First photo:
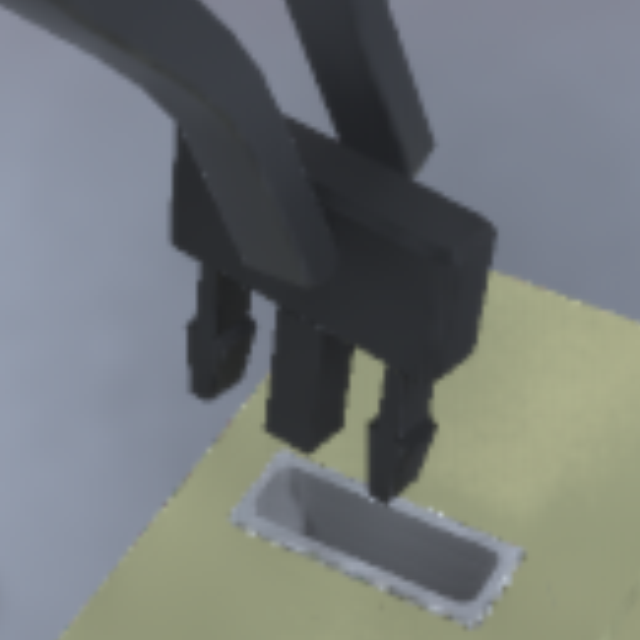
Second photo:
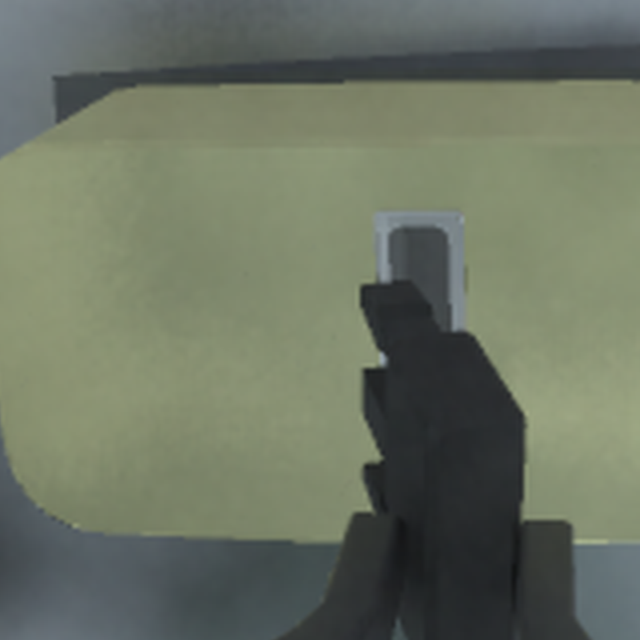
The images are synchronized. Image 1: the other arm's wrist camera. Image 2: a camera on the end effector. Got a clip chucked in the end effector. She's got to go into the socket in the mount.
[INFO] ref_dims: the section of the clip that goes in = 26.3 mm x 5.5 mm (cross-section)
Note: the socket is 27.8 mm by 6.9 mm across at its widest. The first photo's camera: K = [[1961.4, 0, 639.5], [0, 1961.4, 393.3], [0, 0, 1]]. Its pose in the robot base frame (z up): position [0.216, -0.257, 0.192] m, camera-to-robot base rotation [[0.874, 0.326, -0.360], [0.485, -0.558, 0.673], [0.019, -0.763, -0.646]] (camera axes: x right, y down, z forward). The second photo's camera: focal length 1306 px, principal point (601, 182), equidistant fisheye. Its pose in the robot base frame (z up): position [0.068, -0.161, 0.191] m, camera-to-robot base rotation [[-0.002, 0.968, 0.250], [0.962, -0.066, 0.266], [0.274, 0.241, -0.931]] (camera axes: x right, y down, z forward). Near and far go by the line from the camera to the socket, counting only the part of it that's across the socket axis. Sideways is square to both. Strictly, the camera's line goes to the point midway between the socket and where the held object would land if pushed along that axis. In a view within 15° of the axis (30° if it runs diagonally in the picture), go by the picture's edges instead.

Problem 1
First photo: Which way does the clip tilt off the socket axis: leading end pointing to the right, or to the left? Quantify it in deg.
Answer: 21° left
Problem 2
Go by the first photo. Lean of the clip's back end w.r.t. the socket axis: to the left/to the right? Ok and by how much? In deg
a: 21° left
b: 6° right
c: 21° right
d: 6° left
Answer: c
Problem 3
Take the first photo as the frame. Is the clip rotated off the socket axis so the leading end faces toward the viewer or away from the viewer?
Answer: Toward
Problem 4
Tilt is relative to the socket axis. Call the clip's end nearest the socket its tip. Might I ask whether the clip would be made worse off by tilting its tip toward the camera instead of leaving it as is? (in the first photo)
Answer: Yes
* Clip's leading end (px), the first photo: (303, 433)
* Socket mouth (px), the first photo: (373, 532)
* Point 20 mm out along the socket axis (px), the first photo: (330, 416)
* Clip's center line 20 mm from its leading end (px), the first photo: (323, 265)
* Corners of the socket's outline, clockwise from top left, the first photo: (283, 461), (505, 554), (469, 608), (246, 511)
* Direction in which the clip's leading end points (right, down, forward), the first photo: [-0.20, 0.77, 0.61]
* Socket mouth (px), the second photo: (422, 342)
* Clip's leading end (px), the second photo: (386, 385)
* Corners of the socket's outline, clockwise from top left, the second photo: (387, 226), (448, 226), (456, 450), (399, 449)
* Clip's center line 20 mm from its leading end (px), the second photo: (440, 496)
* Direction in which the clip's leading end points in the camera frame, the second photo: [-0.38, -0.37, 0.85]
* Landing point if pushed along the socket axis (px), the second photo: (405, 322)
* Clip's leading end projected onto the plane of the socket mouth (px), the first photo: (344, 538)
